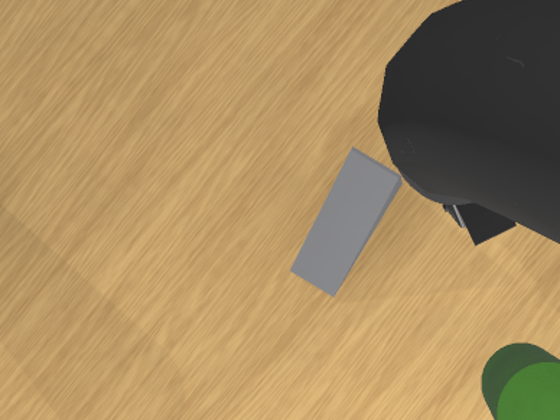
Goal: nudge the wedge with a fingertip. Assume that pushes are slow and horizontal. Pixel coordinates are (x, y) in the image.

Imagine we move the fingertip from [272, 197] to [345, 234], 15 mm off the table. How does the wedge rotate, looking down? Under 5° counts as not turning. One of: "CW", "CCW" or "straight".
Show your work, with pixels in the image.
In the image, it goes mostly right.
The center of mass is at [354, 208].
The push's line passes below the center of mass.
Pushing right, below the center of mass, turns it counterclockwise.
Answer: CCW
